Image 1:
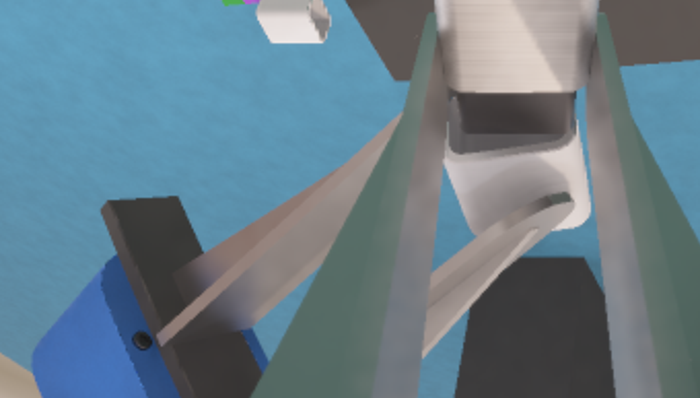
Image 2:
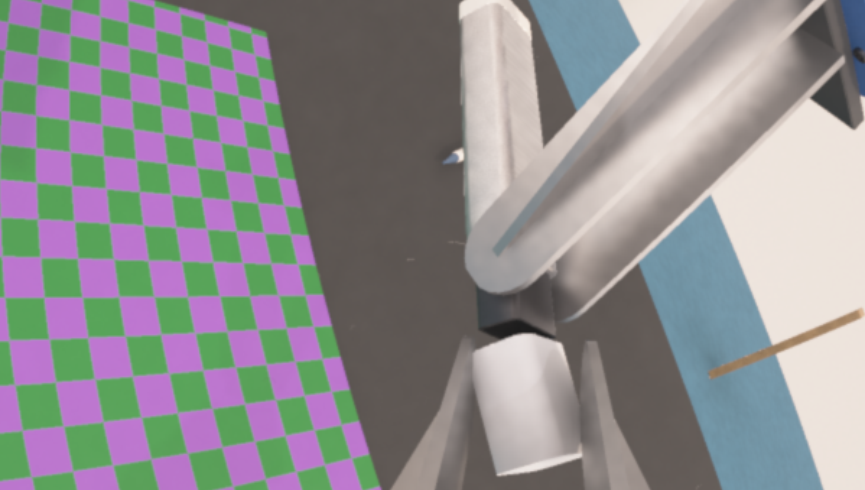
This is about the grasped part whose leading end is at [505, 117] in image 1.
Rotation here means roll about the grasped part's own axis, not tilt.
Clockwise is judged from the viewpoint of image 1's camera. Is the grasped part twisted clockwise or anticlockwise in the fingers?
Clockwise
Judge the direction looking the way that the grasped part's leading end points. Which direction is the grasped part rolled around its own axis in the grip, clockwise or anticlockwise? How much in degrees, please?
Anticlockwise, 26 deg
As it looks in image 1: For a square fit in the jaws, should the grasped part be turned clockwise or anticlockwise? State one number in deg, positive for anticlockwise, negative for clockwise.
+26
